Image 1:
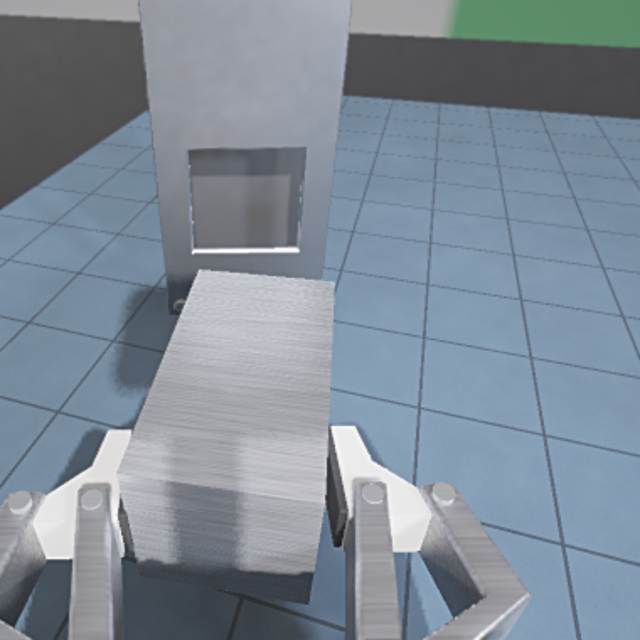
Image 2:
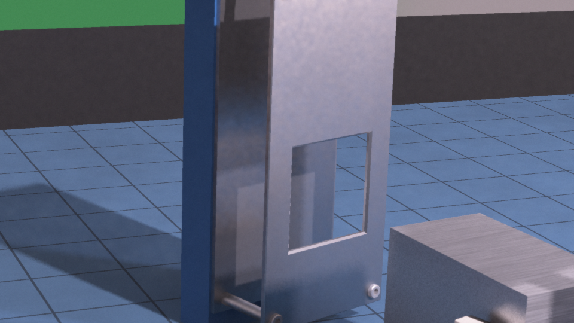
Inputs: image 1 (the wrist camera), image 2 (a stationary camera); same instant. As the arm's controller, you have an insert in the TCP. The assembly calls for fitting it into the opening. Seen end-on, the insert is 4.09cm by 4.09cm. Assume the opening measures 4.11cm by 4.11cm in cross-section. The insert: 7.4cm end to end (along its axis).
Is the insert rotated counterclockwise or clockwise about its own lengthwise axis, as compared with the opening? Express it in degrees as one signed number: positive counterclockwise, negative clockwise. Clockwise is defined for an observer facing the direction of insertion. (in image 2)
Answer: 0
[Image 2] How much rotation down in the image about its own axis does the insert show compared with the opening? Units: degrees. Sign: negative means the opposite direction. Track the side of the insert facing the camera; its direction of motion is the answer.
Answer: 0
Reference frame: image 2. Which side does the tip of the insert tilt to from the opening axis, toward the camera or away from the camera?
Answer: Away
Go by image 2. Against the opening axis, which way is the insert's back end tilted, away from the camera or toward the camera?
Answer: Toward
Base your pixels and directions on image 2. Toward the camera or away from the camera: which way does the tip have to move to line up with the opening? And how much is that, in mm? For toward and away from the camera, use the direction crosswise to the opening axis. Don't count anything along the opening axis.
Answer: Toward, 11.8 mm
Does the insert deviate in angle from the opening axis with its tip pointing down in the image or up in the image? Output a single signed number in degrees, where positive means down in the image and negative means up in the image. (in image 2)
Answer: -5
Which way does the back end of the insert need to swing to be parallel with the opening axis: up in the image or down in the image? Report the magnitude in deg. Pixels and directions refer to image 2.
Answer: Up, 5 degrees
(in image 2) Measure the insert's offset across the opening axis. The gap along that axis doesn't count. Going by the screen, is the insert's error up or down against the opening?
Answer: The error is down on the screen.
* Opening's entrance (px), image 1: (245, 203)
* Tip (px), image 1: (264, 328)
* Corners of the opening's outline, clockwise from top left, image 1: (187, 150), (304, 149), (297, 249), (193, 251)
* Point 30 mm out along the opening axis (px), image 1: (248, 243)
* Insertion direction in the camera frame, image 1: [-0.02, -0.59, 0.80]
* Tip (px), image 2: (431, 272)
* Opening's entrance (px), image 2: (330, 191)
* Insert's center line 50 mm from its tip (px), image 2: (521, 320)
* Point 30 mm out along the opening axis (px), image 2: (386, 210)
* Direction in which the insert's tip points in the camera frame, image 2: [-0.52, -0.25, 0.82]
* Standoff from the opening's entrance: 50.4 mm
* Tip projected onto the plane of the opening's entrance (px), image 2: (336, 237)
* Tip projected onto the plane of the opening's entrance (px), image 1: (256, 248)
